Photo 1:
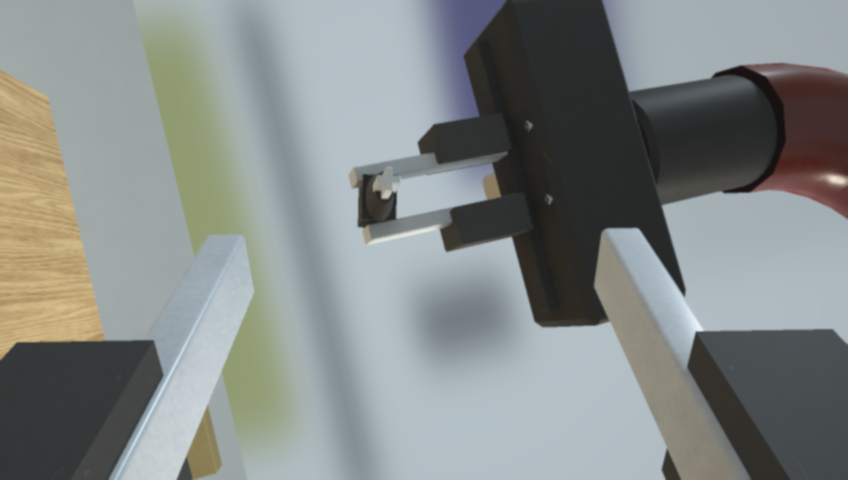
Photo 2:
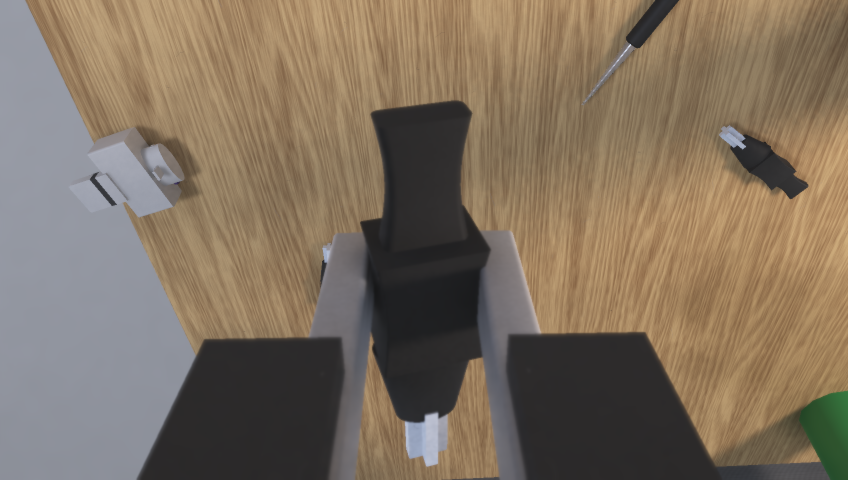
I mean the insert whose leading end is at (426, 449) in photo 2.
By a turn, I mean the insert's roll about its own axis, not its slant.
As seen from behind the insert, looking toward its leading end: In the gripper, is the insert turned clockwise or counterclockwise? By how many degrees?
Counterclockwise, 15°
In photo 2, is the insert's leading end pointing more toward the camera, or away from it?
Away
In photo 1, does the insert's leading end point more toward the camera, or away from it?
Toward
